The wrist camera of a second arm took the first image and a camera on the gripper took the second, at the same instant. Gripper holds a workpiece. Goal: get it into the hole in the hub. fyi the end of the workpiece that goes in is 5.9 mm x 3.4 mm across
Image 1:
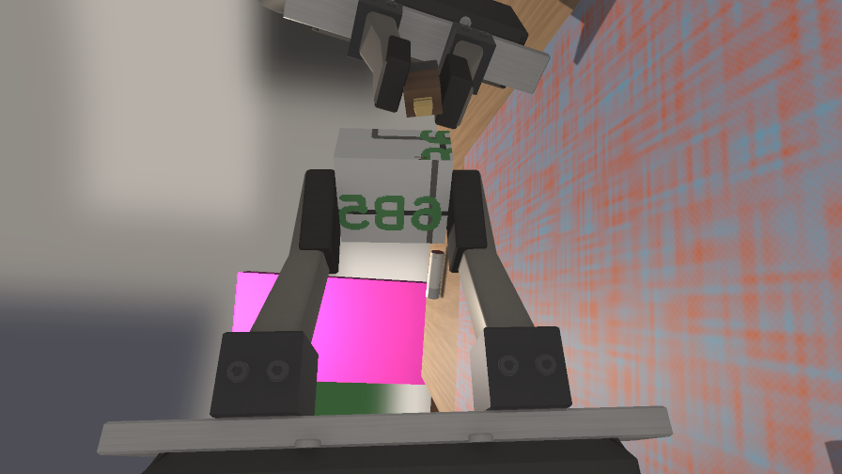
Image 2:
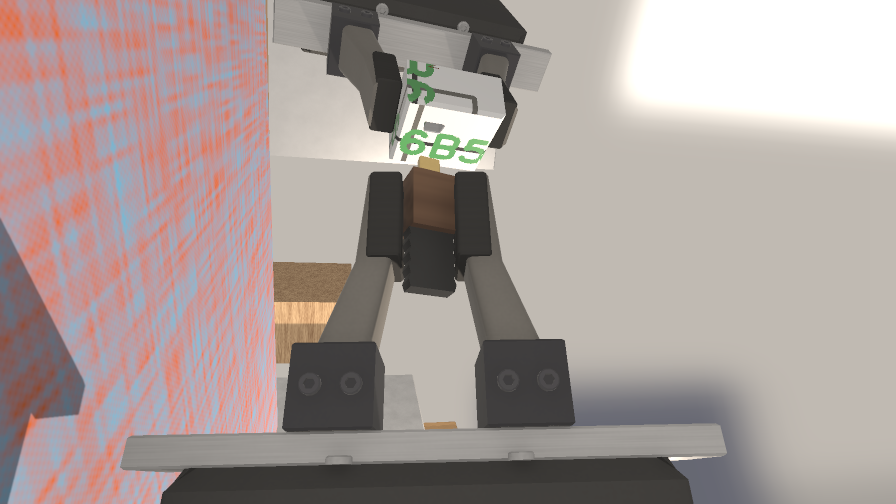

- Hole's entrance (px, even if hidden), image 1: (412, 157)
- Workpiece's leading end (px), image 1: (423, 111)
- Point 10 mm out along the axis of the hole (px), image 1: (411, 139)
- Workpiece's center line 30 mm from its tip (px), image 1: (421, 75)
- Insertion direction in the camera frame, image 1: [0.02, 0.66, -0.75]
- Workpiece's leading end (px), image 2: (427, 161)
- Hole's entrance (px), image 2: (433, 127)
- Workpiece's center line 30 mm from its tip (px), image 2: (429, 260)
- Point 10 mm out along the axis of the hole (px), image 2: (434, 153)
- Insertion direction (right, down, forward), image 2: [-0.04, -0.88, 0.47]
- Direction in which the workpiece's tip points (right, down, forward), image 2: [-0.03, -0.90, 0.44]
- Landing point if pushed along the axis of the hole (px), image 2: (426, 112)
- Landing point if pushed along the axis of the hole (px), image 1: (425, 140)

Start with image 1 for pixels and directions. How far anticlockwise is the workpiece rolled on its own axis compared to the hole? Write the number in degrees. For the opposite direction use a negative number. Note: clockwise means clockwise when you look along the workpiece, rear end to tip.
-8

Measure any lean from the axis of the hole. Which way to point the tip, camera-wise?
Away from the camera.

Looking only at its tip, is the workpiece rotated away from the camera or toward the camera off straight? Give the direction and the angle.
Toward the camera, 2°

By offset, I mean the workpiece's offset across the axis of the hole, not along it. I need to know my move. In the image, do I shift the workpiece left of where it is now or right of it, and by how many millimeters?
Left of it, 4.0 mm

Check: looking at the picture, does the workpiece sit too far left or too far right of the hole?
Too far right

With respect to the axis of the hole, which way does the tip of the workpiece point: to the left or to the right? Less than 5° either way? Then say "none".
none

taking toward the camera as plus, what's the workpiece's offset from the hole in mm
+5.5 mm

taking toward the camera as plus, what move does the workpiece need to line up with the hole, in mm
-5.5 mm

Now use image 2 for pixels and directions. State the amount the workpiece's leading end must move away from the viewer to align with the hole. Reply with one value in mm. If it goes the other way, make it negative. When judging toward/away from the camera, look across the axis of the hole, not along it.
6.6

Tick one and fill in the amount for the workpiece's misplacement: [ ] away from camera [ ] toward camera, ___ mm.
Toward camera, 6.6 mm
